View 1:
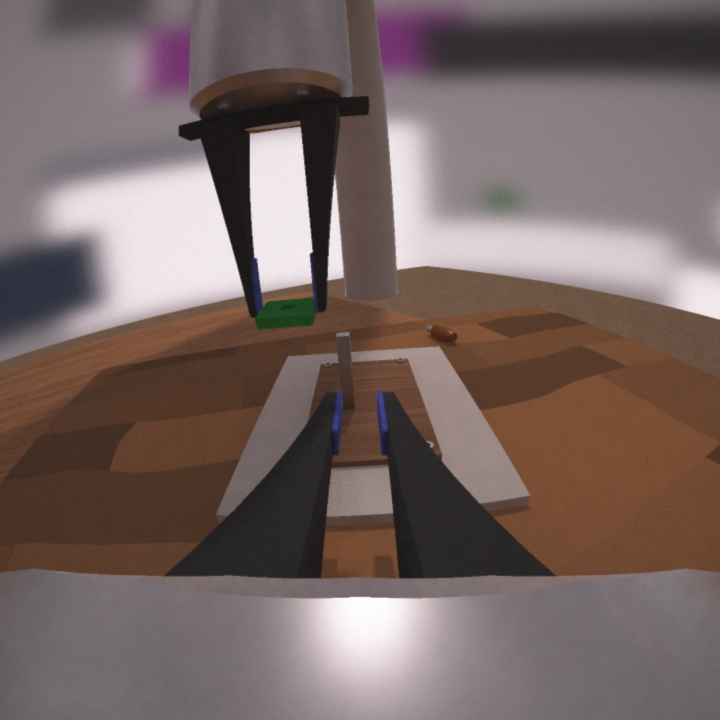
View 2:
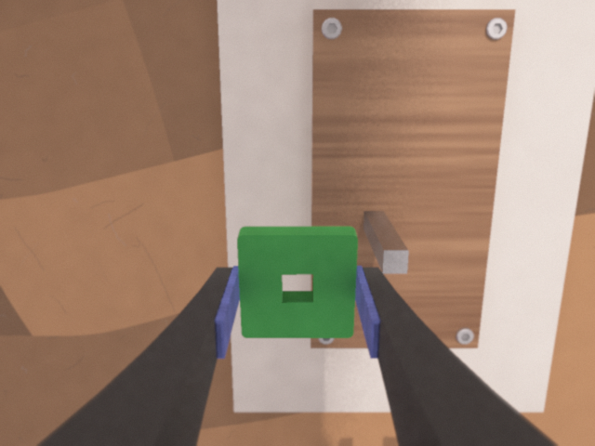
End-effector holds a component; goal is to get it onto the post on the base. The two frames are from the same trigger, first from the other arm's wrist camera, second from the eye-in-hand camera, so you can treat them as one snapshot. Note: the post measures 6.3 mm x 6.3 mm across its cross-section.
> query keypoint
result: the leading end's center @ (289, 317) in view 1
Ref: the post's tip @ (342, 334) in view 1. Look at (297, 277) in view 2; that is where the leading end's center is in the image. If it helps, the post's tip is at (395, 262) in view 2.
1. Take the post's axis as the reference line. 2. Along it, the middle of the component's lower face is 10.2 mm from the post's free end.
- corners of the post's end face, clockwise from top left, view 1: (336, 332), (349, 332), (349, 335), (335, 336)
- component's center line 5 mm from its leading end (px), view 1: (287, 308)
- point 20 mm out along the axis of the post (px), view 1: (339, 293)
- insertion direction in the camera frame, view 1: [0.06, 0.93, 0.36]
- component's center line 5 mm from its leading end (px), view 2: (297, 287)
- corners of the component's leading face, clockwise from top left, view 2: (239, 225), (355, 225), (351, 325), (243, 325)
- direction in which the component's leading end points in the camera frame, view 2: [0.00, -0.37, 0.93]
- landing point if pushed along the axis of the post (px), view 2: (297, 262)
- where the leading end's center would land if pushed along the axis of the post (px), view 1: (291, 338)
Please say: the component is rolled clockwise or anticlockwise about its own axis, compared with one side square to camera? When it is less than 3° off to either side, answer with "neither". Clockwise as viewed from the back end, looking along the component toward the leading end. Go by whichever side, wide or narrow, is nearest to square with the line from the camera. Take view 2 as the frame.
neither
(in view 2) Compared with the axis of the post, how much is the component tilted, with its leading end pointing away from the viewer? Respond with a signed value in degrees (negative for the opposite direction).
-5
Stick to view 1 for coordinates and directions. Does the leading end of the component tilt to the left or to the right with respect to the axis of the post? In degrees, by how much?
right, 1°
